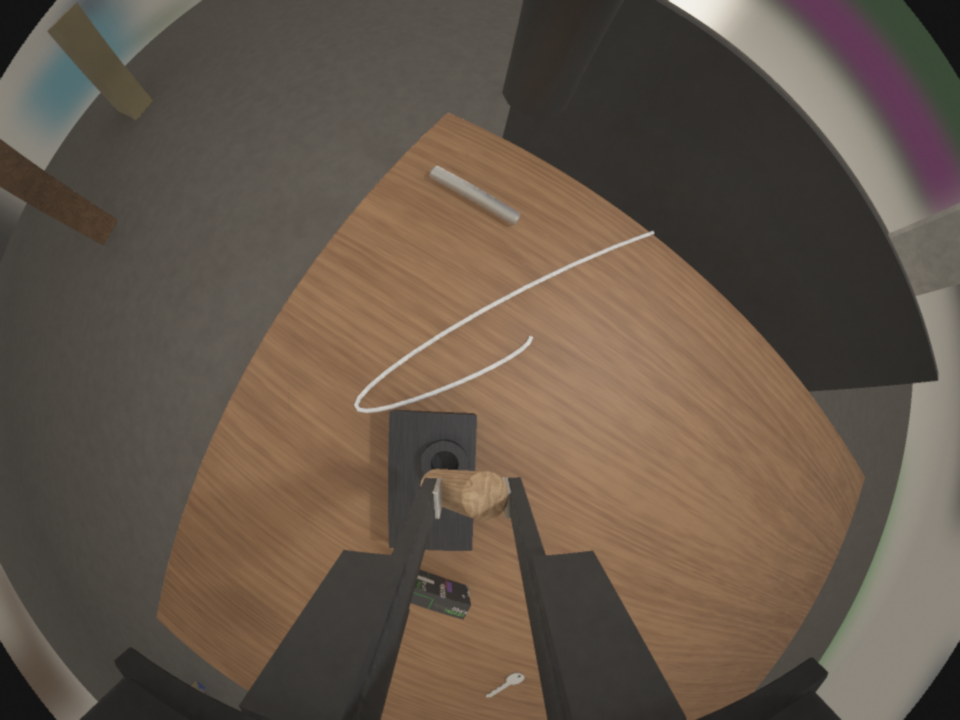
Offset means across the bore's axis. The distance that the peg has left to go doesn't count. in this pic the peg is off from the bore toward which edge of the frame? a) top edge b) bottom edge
b

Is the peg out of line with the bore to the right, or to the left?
left

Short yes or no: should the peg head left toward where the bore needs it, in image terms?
No

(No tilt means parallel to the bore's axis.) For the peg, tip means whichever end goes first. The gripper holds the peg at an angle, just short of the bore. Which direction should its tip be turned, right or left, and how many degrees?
Right, 17 degrees

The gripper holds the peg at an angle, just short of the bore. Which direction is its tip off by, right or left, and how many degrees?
Left, 17 degrees

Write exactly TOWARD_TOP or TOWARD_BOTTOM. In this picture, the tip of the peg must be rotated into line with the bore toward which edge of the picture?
TOWARD_TOP

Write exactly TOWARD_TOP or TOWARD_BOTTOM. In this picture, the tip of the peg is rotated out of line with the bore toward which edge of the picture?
TOWARD_BOTTOM

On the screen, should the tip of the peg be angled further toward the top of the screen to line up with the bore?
Yes
